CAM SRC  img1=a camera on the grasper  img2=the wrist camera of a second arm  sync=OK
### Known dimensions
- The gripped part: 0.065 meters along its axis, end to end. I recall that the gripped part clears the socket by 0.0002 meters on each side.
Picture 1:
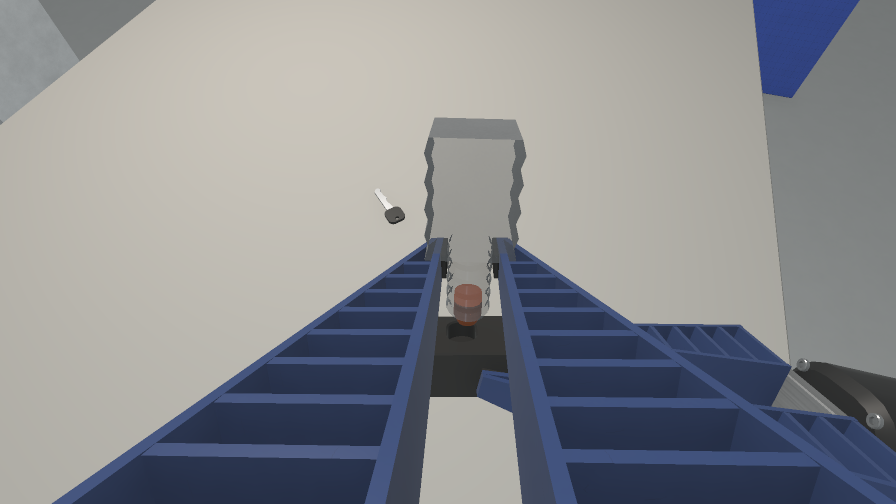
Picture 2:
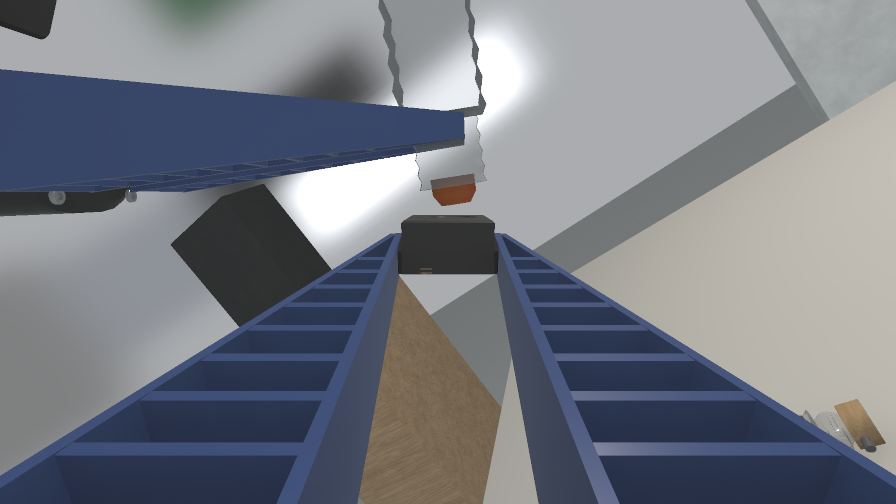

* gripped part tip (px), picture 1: [467, 317]
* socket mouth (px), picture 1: [461, 330]
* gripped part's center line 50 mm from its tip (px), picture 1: [473, 178]
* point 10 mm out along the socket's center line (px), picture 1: [461, 304]
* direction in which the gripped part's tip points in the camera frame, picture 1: [-0.02, 0.89, 0.45]
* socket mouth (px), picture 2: [453, 216]
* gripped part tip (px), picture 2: [456, 203]
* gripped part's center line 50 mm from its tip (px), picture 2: [432, 50]
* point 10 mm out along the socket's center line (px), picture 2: [453, 187]
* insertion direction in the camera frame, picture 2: [0.00, 0.99, 0.12]
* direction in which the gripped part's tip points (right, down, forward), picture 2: [0.15, 0.98, 0.15]
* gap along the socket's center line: 4.5 mm
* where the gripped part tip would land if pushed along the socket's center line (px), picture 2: [456, 217]
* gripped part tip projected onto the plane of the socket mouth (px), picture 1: [467, 329]

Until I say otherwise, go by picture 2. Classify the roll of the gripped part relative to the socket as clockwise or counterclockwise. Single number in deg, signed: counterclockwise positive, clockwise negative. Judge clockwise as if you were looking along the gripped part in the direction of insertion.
-2

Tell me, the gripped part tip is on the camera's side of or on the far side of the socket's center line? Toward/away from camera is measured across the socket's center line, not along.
camera's side

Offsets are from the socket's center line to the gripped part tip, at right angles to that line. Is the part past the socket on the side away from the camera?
No

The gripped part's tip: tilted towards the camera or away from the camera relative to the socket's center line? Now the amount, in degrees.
away, 2°

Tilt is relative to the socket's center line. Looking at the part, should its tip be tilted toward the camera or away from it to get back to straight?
toward

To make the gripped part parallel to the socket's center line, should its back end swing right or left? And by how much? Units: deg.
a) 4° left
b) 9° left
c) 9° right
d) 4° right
c
